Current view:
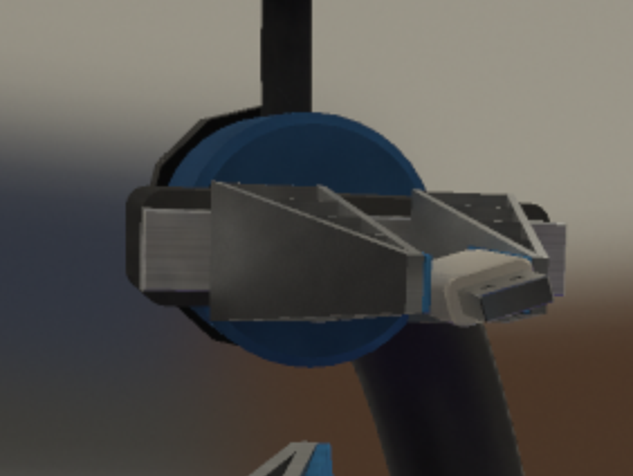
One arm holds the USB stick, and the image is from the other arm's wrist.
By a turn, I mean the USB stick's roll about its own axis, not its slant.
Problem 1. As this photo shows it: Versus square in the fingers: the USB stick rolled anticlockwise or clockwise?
anticlockwise

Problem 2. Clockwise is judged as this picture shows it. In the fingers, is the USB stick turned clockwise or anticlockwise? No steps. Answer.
anticlockwise
